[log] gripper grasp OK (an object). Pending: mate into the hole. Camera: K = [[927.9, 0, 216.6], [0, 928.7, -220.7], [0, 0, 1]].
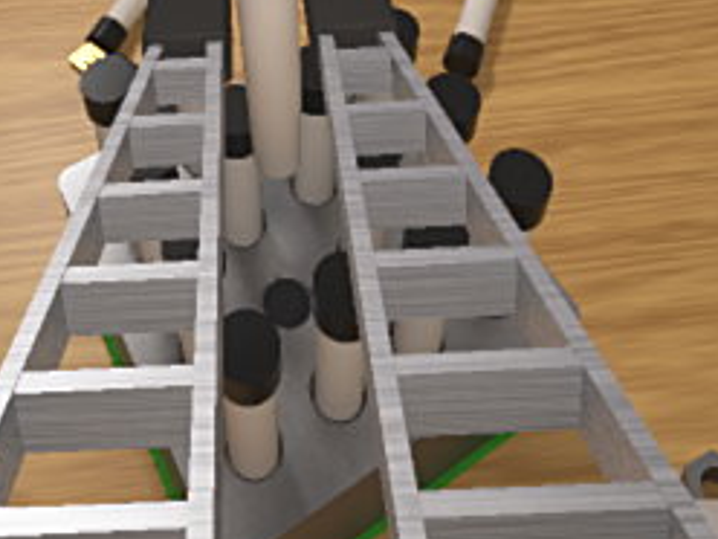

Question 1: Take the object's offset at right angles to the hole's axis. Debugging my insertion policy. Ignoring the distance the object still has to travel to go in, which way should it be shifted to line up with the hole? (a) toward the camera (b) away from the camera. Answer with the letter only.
a
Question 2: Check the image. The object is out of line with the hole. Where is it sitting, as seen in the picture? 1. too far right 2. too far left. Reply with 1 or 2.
2
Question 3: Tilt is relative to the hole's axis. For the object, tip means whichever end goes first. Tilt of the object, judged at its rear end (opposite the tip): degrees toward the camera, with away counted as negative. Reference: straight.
7°
